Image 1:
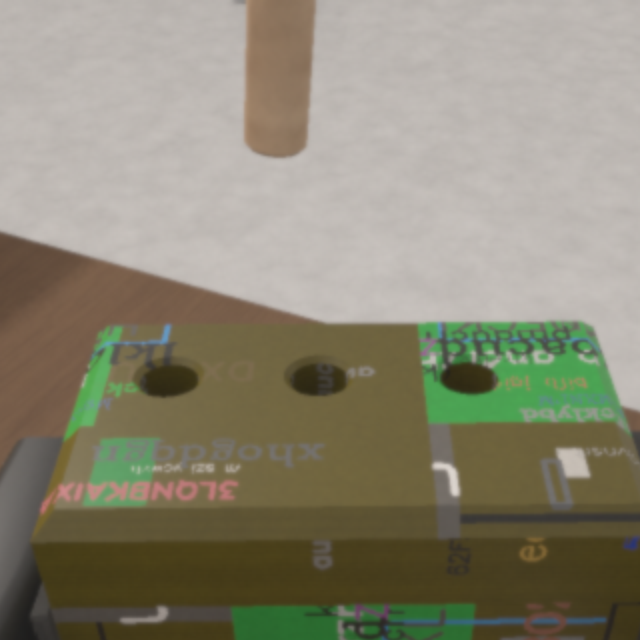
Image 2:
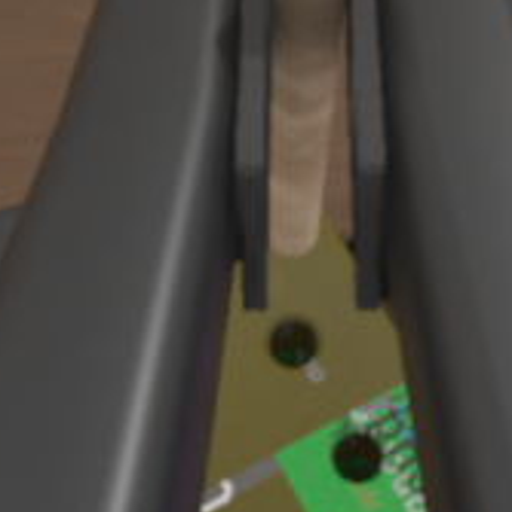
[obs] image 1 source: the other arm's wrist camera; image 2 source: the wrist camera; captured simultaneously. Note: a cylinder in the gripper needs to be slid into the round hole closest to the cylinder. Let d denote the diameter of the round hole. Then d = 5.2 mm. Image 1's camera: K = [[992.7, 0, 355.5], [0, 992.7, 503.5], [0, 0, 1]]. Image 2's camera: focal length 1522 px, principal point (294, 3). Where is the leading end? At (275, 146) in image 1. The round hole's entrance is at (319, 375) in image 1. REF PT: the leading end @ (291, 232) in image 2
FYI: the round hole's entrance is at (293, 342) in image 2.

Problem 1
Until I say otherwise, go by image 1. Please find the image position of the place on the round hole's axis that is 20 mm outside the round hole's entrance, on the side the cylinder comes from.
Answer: (311, 150)
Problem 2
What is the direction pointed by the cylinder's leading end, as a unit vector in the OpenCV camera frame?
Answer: [-0.09, 0.73, 0.68]
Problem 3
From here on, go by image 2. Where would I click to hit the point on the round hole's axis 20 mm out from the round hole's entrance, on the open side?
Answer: (290, 264)
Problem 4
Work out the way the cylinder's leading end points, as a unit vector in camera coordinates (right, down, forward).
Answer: [-0.03, 0.46, 0.89]
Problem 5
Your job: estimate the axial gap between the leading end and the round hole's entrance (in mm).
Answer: 19.7
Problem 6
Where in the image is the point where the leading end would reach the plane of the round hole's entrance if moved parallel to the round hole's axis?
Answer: (293, 312)
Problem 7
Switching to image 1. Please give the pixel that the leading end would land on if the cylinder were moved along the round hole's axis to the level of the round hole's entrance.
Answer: (288, 364)
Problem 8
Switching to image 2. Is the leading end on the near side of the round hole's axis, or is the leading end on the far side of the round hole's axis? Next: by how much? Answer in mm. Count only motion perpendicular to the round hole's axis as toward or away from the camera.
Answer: 3.2 mm to the far side
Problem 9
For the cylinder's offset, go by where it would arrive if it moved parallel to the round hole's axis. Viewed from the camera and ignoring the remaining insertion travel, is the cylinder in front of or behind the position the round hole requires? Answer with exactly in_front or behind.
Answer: behind
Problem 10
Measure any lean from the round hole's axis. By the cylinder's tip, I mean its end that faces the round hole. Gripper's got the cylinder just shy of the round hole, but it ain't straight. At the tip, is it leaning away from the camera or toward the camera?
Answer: Away
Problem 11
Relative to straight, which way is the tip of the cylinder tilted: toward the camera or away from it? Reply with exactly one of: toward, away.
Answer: away
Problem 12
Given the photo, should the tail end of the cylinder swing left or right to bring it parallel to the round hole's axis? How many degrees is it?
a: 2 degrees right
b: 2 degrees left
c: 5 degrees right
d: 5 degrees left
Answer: b
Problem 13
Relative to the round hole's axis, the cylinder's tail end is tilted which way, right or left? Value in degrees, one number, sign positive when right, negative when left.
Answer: 2
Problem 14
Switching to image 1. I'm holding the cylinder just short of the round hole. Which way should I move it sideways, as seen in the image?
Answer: Right.
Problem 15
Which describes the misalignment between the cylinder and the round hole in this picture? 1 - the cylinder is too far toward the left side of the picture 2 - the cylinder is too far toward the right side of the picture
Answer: 1
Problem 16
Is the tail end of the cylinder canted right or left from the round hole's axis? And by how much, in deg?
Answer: 6 degrees right
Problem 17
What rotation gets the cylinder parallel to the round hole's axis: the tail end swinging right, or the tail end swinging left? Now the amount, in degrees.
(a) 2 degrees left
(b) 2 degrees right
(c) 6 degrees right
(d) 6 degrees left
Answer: d
